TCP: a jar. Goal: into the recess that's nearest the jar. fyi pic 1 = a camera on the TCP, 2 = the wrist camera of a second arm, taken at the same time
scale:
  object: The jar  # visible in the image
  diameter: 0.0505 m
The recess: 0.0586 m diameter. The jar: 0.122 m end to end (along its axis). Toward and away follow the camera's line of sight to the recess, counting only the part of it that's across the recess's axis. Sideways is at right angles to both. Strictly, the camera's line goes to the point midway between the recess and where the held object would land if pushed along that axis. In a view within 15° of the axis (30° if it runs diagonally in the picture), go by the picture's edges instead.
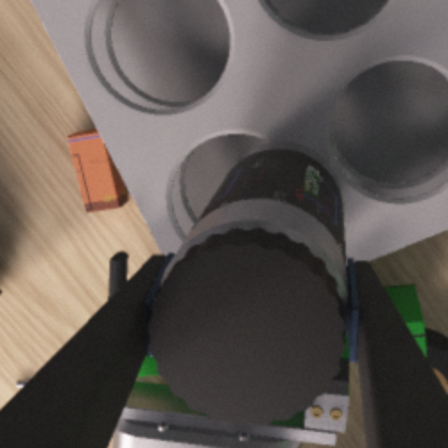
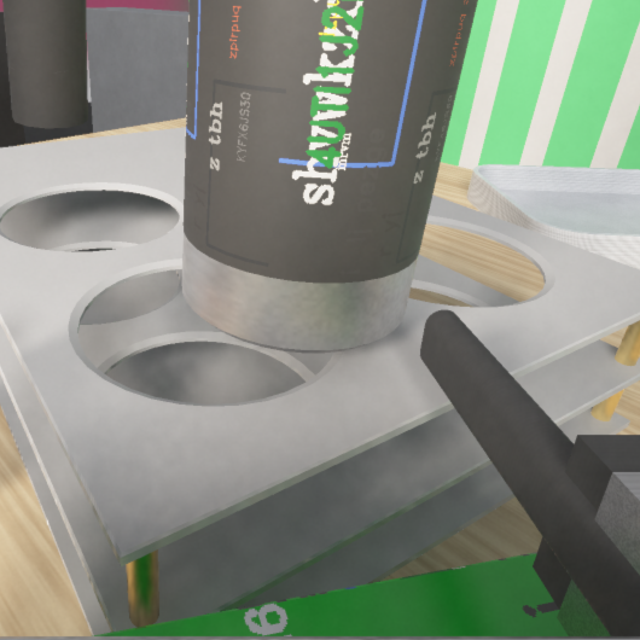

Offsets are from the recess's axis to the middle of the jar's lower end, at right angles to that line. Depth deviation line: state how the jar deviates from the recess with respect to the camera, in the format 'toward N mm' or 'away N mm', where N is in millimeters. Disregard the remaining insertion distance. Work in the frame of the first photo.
toward 9.7 mm
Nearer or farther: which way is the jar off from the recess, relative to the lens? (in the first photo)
Nearer
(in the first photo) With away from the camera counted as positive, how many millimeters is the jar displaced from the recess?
-9.7 mm
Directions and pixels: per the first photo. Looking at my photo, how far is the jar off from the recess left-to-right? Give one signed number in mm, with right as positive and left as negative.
+17.0 mm
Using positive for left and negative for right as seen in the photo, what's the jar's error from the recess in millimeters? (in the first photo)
-17.0 mm
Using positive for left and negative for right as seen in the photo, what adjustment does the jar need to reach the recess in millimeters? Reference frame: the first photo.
+17.0 mm
